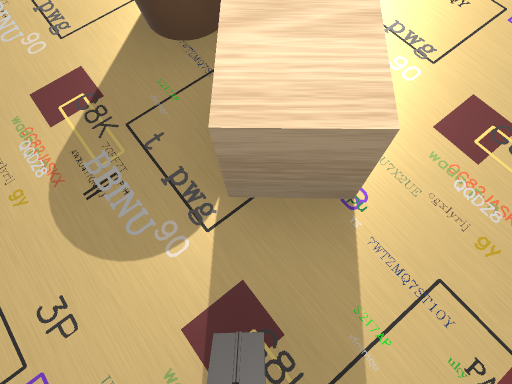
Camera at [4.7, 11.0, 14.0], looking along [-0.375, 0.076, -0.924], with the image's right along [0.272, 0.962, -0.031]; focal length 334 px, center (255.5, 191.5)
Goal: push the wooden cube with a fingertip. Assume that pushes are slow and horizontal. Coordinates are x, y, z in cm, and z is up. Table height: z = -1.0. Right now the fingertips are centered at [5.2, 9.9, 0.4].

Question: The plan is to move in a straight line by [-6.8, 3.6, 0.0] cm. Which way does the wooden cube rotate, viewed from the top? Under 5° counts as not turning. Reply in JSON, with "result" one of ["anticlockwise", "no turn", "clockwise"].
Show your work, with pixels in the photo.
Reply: The push goes from [240, 352] to [279, 167].
In the photo, it goes mostly up.
The center of mass is at [294, 107]. Projected to the push's height, it's at [292, 128].
The push's line passes through the center of mass.
Pushing up, through the center of mass, slides it with almost no turn.
Answer: {"result": "no turn"}

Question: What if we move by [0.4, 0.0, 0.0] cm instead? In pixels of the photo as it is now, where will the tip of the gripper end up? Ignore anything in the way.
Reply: [243, 363]

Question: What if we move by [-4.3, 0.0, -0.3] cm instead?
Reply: [215, 245]
